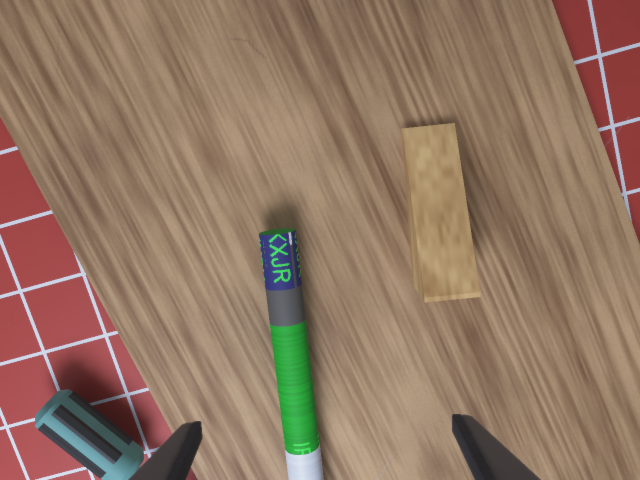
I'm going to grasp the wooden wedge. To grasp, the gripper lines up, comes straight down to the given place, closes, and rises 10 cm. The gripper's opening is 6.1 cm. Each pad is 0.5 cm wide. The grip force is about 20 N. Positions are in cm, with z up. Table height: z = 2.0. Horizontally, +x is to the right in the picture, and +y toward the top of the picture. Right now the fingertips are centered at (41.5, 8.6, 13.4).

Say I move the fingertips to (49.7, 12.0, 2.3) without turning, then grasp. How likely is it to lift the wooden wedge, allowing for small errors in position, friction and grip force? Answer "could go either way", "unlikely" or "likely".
unlikely
